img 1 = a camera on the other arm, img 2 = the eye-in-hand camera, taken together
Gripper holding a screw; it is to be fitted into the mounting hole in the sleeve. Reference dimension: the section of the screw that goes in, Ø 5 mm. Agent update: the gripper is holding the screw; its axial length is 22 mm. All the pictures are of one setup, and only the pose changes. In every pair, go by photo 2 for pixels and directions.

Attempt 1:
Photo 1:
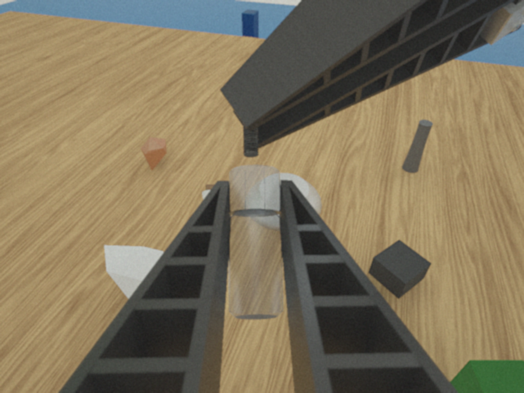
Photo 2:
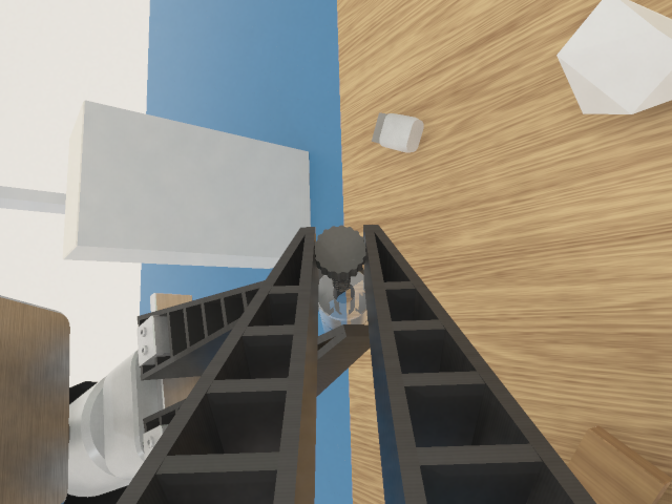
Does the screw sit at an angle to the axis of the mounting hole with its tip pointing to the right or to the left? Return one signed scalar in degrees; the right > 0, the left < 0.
-1
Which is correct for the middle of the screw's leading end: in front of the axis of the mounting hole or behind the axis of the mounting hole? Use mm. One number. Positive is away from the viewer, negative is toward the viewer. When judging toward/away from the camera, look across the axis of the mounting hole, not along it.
+1.0
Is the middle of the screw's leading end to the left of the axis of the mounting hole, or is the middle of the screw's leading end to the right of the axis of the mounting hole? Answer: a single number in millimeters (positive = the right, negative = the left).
-0.5
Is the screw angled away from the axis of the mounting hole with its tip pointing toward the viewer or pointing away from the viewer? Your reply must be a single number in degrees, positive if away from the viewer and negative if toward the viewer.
-1
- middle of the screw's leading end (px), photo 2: (341, 282)
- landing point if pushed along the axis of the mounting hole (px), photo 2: (341, 289)
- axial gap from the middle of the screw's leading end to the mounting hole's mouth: 5.3 mm

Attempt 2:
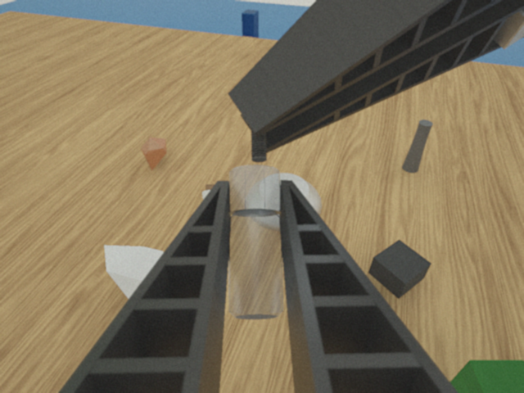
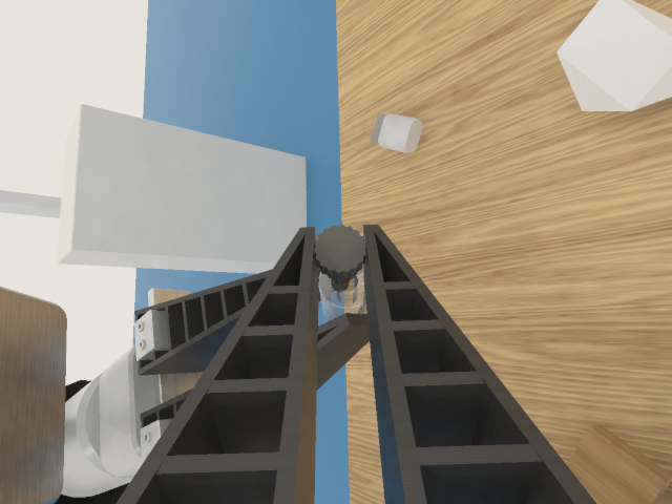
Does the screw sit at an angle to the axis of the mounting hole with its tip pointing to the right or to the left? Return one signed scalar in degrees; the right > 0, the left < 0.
-1
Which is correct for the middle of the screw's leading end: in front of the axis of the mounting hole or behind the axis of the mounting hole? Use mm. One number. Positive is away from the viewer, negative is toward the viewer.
-1.9
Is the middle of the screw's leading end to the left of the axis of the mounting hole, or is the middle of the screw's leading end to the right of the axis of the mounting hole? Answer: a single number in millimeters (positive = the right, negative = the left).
-1.9
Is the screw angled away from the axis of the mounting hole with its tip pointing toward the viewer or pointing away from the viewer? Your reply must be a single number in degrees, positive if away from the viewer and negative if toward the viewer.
-1
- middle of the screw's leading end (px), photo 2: (340, 283)
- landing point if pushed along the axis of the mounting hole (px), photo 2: (340, 287)
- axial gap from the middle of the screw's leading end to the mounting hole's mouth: 3.1 mm
